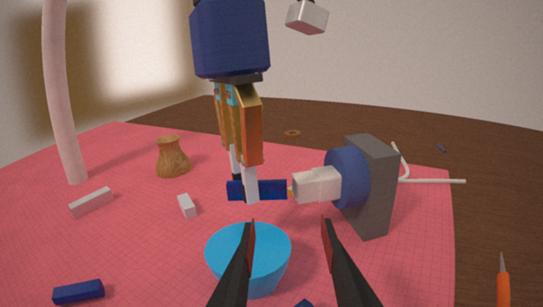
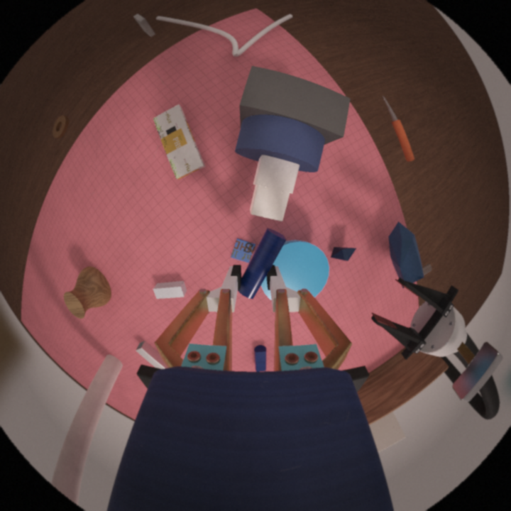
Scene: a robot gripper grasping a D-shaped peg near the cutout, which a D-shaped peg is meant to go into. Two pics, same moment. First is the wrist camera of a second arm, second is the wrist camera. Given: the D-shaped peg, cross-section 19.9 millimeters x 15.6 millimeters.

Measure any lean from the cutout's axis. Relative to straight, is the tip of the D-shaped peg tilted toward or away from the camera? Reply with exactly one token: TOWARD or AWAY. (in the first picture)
TOWARD
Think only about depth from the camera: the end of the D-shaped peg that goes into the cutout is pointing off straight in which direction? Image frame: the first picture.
Toward the camera
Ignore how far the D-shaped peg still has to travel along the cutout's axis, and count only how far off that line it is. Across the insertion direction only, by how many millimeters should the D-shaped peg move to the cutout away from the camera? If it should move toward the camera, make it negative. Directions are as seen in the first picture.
+15 mm
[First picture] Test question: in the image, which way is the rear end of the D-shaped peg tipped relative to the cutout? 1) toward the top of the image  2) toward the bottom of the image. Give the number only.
1
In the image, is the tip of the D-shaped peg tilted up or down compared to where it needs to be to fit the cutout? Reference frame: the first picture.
down
